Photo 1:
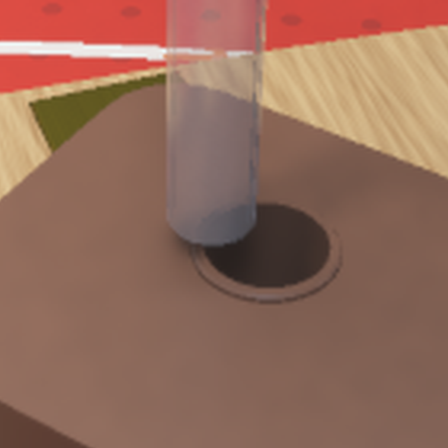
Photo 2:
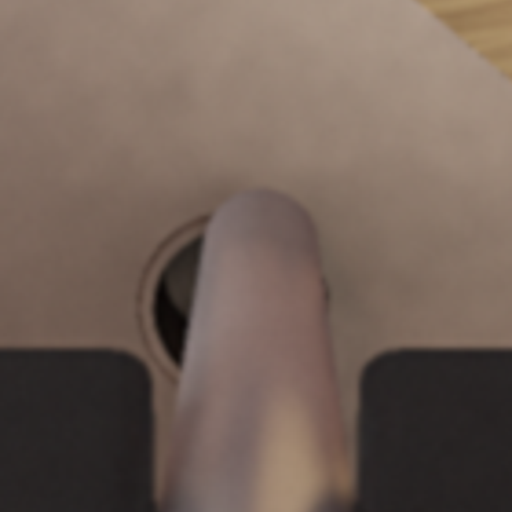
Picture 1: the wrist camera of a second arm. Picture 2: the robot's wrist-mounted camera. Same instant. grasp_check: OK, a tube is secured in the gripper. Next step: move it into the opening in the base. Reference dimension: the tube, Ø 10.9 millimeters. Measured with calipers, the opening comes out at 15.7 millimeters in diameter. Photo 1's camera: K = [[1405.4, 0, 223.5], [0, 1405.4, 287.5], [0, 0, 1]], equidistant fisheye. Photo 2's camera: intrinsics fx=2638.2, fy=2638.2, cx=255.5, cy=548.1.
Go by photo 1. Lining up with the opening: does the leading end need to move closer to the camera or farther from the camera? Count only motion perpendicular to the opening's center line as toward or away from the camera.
closer
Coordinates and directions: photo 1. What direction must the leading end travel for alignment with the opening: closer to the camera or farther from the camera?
closer
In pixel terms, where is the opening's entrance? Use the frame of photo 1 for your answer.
(266, 244)
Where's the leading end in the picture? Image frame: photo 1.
(211, 215)
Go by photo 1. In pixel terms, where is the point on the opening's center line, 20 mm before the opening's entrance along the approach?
(274, 113)
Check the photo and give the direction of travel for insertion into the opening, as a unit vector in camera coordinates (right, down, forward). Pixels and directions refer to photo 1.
[-0.02, 0.72, 0.69]
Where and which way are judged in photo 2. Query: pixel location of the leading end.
(261, 245)
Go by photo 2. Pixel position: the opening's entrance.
(233, 309)
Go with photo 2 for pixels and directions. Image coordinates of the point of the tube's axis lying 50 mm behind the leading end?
(260, 335)
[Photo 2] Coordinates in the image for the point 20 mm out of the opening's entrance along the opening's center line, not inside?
(230, 345)
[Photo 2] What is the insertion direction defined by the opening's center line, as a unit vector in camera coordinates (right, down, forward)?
[0.00, -0.25, 0.97]
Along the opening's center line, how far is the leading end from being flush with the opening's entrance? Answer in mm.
2.9 mm
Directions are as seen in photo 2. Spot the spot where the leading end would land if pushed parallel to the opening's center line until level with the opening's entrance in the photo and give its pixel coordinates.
(261, 241)
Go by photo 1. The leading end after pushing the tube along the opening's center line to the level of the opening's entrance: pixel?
(210, 233)
